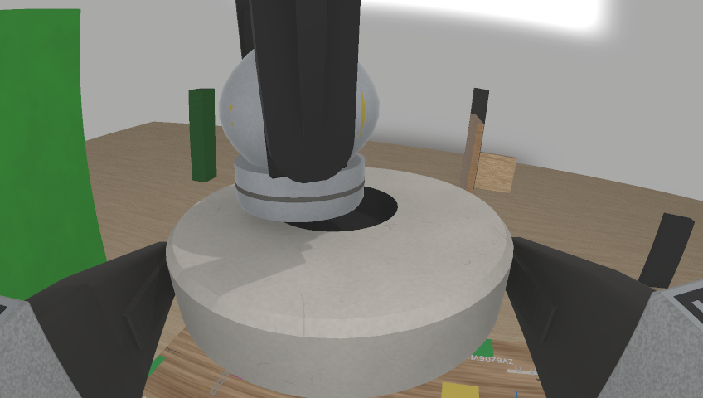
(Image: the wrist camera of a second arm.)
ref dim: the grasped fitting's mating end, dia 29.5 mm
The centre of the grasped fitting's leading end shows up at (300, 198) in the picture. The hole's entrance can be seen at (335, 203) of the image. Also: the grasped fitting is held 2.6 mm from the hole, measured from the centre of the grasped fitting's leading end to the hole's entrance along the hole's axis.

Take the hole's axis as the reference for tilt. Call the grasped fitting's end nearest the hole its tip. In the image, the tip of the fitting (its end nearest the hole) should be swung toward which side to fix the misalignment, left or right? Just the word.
right
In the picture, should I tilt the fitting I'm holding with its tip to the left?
No
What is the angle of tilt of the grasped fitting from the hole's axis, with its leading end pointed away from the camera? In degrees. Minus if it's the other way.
-1
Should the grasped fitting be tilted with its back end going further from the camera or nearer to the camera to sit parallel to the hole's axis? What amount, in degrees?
1° nearer
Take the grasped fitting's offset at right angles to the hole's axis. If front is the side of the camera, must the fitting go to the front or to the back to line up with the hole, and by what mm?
To the back, 2.1 mm.
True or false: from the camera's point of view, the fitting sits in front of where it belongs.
True
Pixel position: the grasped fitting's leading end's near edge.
(297, 222)
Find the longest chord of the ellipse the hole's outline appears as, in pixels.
125
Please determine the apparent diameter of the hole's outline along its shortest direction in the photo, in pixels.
47
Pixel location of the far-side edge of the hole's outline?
(332, 183)
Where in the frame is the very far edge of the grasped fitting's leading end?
(302, 180)
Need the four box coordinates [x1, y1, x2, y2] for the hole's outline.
[272, 183, 397, 231]
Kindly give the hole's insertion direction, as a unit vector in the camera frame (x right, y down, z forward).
[0.00, 0.93, 0.36]
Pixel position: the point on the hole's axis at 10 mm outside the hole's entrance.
(334, 164)
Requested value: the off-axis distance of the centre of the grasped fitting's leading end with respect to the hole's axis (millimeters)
8.5
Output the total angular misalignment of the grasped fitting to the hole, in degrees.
2
